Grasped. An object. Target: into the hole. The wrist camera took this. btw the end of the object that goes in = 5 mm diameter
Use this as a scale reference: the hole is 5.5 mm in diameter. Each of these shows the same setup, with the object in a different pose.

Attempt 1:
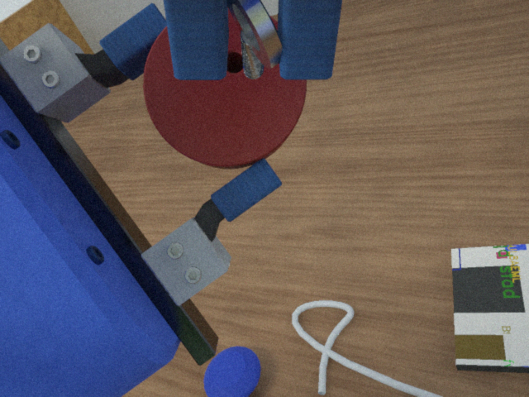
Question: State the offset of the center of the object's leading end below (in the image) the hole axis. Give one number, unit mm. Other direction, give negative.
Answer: +3.7
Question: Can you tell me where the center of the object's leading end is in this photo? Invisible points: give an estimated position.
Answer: (253, 69)
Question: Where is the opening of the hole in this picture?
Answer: (234, 62)
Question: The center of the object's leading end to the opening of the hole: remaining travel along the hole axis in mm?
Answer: Hard to tell when looking along the axis: probably 0 to 13 mm. A look from the side would help.

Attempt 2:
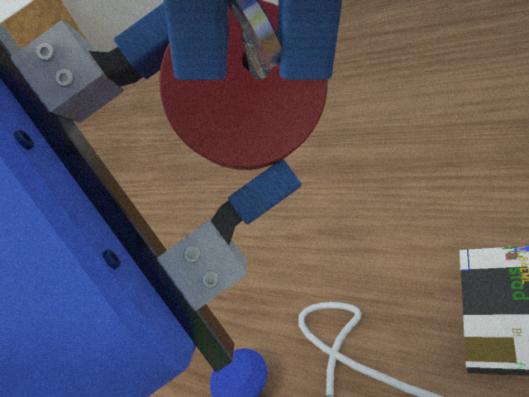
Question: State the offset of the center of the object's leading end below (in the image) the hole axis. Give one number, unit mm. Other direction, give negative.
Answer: +3.3
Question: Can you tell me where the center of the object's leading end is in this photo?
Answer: (260, 69)
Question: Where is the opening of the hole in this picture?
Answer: (253, 60)
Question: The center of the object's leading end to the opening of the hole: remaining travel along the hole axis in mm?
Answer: Hard to tell when looking along the axis: probably 0 to 9 mm. A look from the side would help.

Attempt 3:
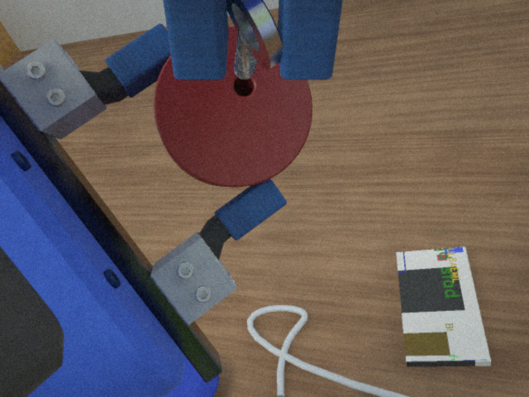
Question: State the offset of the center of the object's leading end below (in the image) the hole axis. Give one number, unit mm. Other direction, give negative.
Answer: -1.6
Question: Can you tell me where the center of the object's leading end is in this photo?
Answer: (244, 69)
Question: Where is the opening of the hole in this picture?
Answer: (244, 85)
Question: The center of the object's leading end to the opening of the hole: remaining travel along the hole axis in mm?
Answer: Hard to tell when looking along the axis: probably 2 to 16 mm. A look from the side would help.
